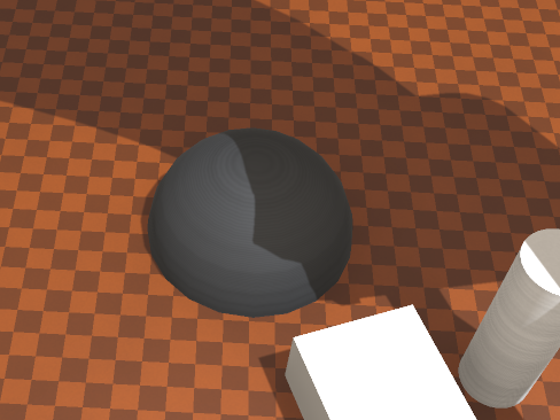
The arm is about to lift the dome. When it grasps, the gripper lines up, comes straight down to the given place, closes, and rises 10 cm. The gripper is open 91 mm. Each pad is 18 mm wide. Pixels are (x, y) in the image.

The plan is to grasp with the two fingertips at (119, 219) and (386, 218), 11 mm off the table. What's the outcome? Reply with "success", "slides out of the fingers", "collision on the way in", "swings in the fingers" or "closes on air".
success
